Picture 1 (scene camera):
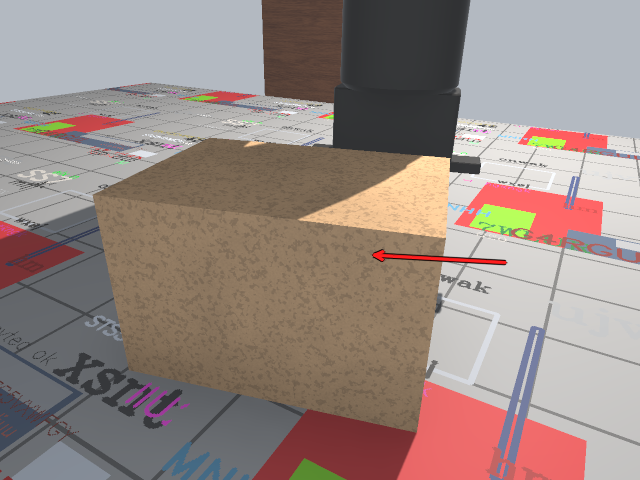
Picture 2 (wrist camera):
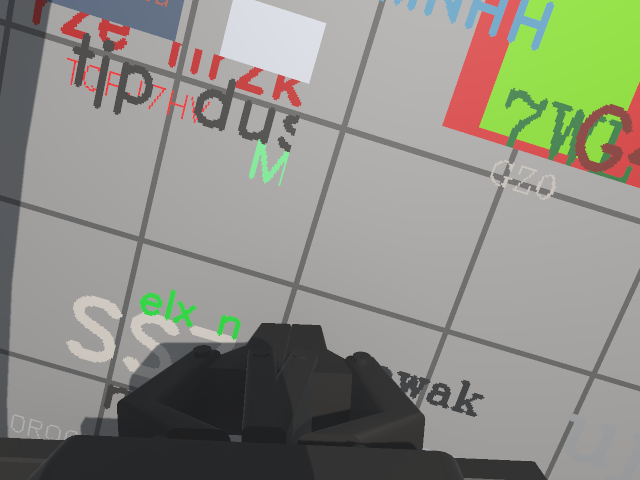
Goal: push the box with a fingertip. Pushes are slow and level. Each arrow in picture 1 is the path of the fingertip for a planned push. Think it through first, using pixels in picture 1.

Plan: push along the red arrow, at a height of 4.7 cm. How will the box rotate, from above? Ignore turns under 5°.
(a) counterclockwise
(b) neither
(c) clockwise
Center of mass: [295, 260]
Path: [505, 262] to [374, 255]
Looking along the push, its line passes 0.2 cm left of the center of mass.
That leaves almost no lever to turn it.
Answer: b
